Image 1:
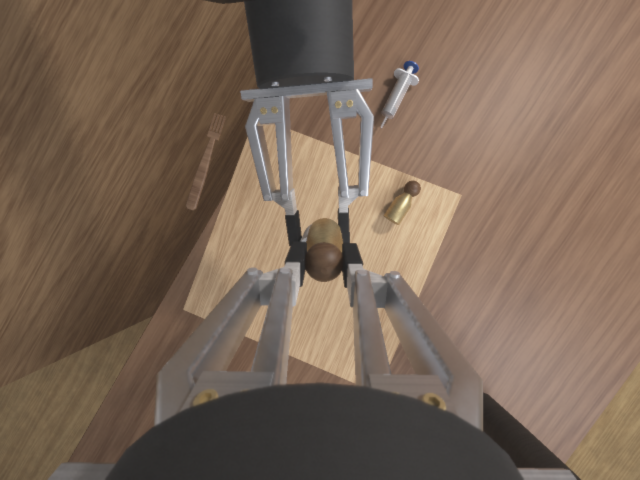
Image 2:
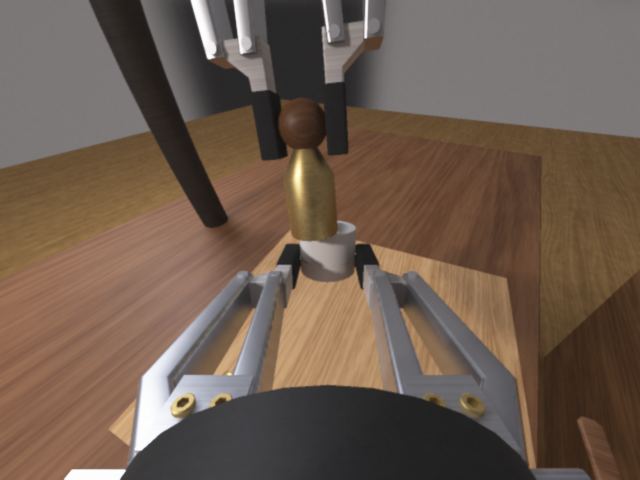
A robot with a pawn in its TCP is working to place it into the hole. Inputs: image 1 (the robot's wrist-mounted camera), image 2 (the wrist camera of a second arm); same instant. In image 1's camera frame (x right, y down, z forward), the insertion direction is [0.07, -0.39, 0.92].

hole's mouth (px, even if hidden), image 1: x=318, y=253
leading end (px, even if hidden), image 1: x=324, y=233
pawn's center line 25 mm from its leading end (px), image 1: x=324, y=244
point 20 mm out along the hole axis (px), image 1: x=315, y=265
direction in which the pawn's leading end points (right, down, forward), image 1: [0.00, -0.31, 0.95]
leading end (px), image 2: x=314, y=232
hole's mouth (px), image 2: x=327, y=226
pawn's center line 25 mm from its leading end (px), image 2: x=309, y=187
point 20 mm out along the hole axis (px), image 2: x=327, y=195
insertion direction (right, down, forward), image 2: [0.00, 0.96, 0.30]
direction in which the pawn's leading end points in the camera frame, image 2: [0.08, 0.92, 0.37]
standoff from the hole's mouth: 2.4 mm
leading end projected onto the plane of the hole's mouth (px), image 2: x=314, y=236
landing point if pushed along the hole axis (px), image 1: x=325, y=232
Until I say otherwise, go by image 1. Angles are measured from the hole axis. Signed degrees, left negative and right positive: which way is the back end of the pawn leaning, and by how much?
+3°
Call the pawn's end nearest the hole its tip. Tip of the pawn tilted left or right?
Left
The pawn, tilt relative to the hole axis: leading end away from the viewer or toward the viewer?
away
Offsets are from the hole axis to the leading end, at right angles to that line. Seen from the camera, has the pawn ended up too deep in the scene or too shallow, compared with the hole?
Too shallow
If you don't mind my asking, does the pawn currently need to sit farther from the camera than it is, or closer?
farther
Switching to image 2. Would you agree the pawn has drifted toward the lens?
Yes
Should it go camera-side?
No.
